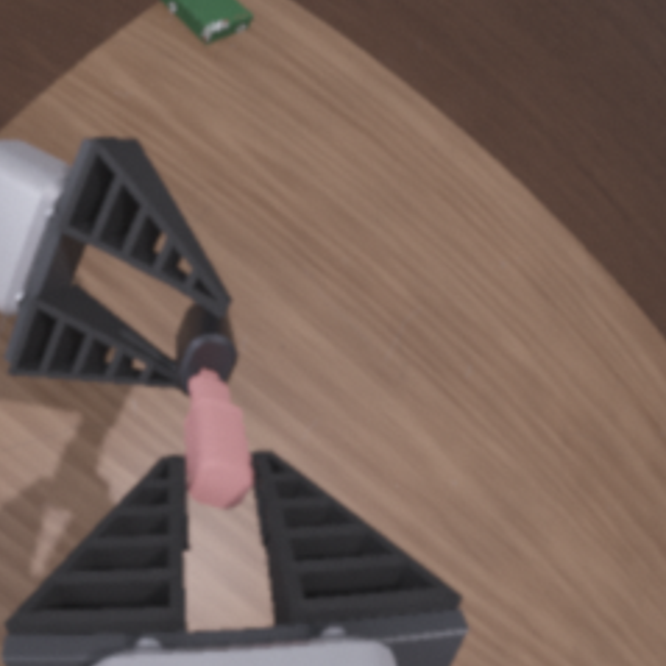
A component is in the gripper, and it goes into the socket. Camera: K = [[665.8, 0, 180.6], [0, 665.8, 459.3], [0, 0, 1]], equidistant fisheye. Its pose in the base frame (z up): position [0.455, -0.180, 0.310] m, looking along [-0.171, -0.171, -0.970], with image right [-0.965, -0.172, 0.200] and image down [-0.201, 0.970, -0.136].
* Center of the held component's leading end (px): x=208, y=375
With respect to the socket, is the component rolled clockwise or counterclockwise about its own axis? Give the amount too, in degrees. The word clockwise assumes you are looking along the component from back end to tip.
Can't tell exactly from this view: somewhere between 32 degrees clockwise and 10 degrees counterclockwise. A closer look or another angle would help.
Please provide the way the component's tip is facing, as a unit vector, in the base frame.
[0.03, -0.75, -0.66]
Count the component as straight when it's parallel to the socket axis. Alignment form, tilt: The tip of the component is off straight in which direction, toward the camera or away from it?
The tip is off straight by 4° toward the camera.
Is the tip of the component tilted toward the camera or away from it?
toward
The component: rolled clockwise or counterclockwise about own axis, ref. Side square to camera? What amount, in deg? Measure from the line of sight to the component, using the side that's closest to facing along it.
Can't tell exactly from this view: probably between 33 degrees clockwise and 9 degrees counterclockwise. A closer look or another angle would help.
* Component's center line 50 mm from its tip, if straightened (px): x=219, y=471
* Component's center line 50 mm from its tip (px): x=220, y=483
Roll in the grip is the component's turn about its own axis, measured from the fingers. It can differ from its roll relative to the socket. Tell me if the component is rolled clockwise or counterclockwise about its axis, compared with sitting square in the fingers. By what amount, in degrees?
Can't tell exactly from this view: probably between 57 degrees clockwise and 14 degrees clockwise. A closer look or another angle would help.
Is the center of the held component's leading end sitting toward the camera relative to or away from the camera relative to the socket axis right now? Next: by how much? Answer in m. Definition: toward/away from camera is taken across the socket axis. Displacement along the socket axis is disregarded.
Away, 0.0001 m
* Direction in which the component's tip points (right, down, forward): [-0.03, -0.64, 0.77]
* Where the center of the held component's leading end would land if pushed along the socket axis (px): x=207, y=375
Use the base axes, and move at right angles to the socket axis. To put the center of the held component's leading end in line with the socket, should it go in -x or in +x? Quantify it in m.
+x, 0.0001 m
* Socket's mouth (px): x=207, y=375
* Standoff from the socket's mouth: 0.0003 m
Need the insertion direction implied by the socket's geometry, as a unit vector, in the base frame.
[0.00, -0.70, -0.71]
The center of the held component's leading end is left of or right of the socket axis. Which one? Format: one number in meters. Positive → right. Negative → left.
0.0000
